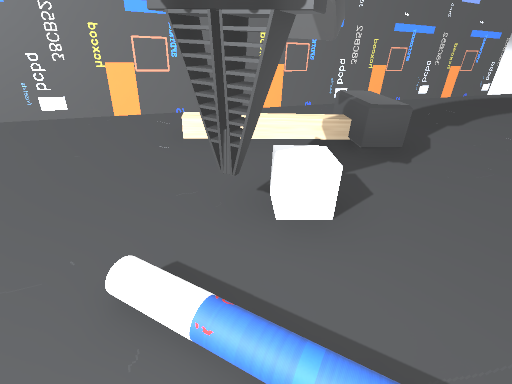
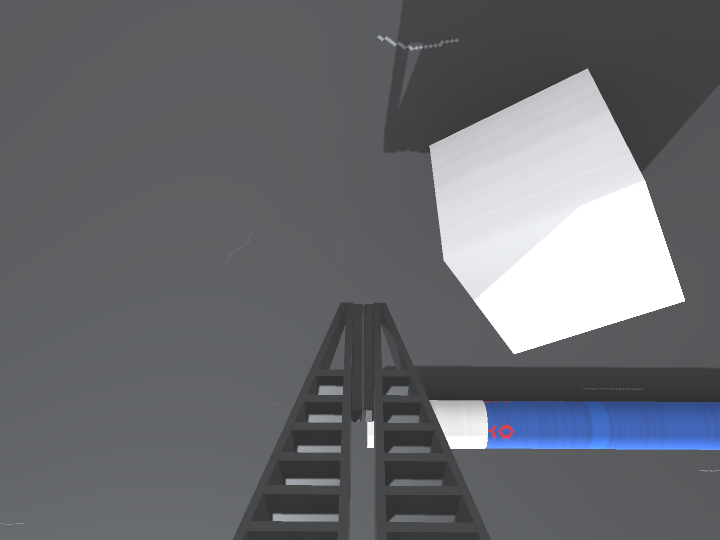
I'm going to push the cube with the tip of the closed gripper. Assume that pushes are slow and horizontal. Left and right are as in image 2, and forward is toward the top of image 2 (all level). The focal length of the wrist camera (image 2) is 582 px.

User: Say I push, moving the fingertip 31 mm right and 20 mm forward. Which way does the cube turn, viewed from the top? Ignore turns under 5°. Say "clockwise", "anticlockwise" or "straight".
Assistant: straight

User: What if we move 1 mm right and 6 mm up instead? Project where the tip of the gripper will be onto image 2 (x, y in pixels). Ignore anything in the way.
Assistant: (367, 332)

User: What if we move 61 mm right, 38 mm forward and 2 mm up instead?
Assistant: (708, 186)

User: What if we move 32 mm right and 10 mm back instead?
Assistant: (494, 336)

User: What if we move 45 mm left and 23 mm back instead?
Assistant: (189, 364)

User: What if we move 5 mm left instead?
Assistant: (340, 310)
